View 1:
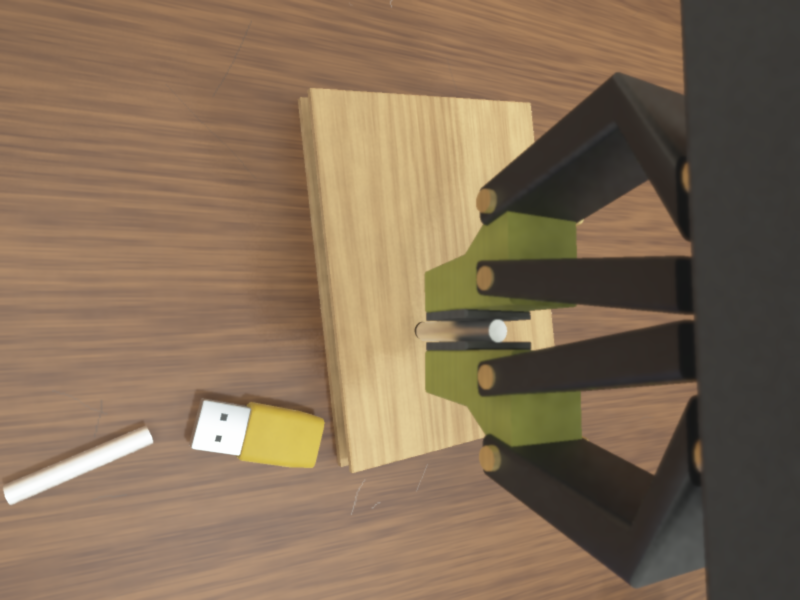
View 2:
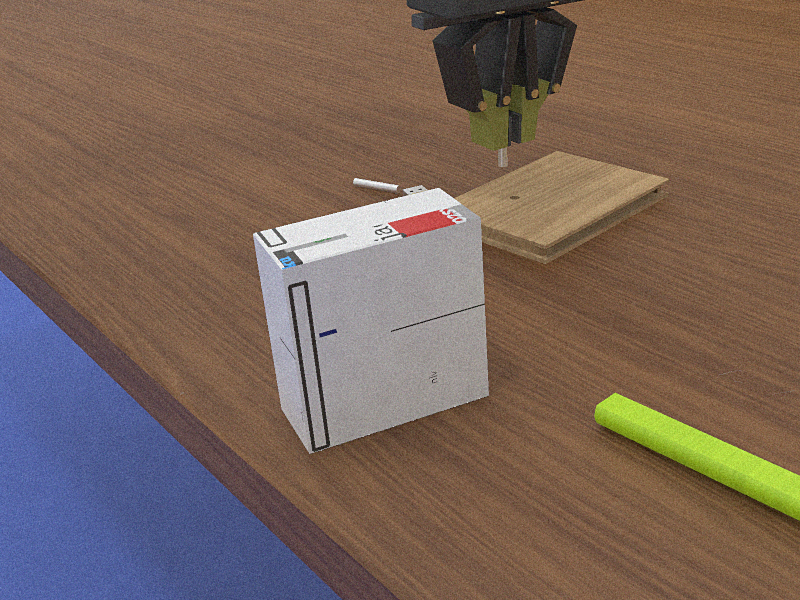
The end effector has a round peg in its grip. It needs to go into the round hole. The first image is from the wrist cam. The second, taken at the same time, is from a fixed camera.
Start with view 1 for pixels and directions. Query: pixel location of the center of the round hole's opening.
(422, 330)

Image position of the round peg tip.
(424, 331)

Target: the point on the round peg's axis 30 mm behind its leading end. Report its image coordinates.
(497, 330)

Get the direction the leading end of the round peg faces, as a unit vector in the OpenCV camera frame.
[-0.48, 0.05, 0.88]

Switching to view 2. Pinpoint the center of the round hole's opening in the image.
(514, 197)

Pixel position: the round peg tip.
(502, 165)

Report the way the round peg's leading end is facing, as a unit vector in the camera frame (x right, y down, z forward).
[0.06, 0.88, 0.46]

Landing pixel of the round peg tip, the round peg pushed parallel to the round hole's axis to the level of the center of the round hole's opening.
(503, 193)

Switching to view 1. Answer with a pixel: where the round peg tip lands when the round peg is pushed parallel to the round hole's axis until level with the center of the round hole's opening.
(395, 330)

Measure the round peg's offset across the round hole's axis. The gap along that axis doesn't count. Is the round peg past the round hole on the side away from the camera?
No

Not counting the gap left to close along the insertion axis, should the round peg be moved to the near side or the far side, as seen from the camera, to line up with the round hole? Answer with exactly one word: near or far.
far

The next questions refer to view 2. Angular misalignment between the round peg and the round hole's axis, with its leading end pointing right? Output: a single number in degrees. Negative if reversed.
-1
